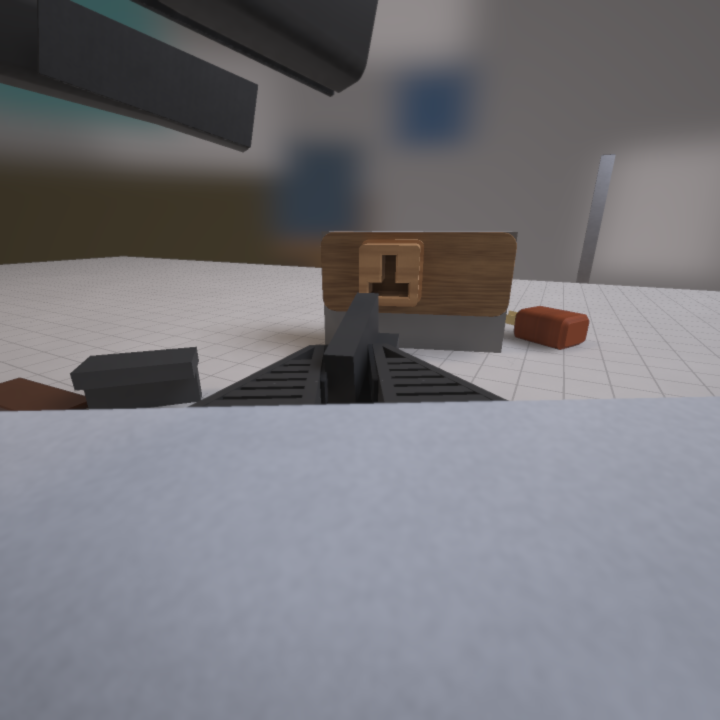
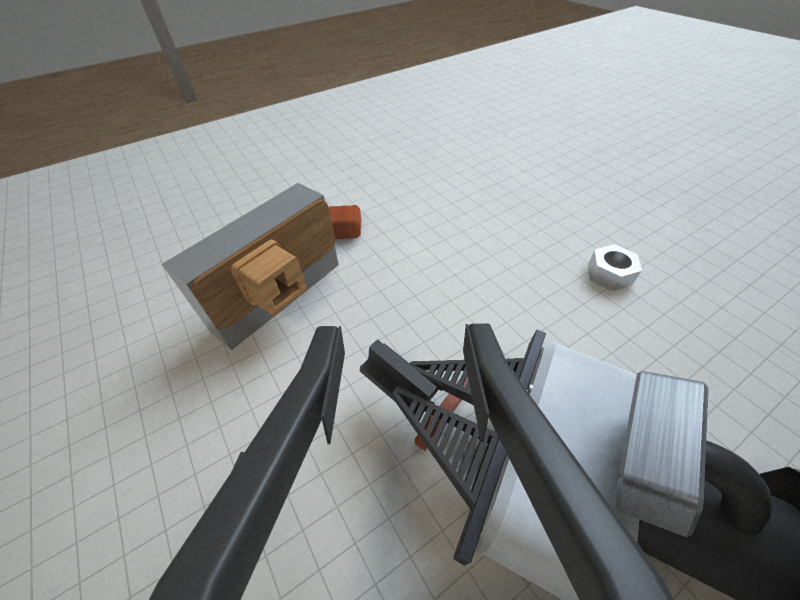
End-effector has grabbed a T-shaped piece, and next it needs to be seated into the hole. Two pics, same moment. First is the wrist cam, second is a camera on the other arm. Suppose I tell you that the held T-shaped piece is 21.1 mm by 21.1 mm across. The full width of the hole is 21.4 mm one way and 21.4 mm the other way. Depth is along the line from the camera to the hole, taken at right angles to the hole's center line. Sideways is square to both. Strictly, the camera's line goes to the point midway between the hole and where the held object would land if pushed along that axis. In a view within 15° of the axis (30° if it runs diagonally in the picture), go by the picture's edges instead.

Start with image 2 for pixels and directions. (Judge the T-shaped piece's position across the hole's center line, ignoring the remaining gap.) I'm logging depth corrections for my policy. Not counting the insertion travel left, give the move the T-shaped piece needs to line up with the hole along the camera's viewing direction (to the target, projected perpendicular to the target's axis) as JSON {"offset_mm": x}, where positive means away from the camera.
{"offset_mm": -5.6}
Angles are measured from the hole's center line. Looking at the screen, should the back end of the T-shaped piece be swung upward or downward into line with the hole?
upward
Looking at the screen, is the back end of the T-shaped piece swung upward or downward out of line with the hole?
downward
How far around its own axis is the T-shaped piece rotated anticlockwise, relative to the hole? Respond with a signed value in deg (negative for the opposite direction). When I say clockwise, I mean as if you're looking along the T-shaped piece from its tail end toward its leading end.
0.0
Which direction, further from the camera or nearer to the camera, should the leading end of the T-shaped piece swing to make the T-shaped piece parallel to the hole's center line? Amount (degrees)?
8.7° further
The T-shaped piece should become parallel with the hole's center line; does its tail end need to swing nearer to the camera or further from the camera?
Nearer
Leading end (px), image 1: (368, 322)
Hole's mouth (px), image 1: (388, 276)
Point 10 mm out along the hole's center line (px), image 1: (386, 278)
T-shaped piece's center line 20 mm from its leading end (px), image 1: (357, 350)
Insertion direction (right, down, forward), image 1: [0.16, -0.34, 0.93]
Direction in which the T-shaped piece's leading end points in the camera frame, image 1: [0.18, -0.49, 0.85]
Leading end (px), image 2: (372, 351)
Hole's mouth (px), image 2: (284, 287)
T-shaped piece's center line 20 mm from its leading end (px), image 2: (398, 373)
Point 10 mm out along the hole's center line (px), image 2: (294, 294)
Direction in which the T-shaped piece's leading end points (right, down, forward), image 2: [-0.76, -0.58, 0.29]
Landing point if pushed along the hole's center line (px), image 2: (287, 293)
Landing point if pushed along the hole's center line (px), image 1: (388, 288)
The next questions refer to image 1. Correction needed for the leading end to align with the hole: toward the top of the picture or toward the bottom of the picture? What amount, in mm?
6.1 mm up
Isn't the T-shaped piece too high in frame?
No
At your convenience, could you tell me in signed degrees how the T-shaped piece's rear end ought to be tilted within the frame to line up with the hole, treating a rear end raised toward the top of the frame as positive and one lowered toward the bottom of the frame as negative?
+10.0°
